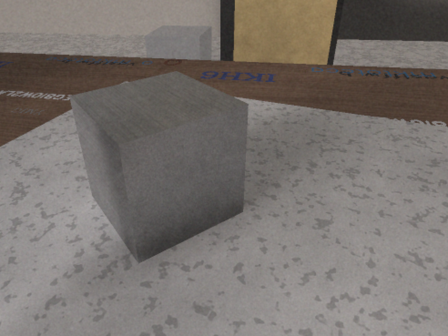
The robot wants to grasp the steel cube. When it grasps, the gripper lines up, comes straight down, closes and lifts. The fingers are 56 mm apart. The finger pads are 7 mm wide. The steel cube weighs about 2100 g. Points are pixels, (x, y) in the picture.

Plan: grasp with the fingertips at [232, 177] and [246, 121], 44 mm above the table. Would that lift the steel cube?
No
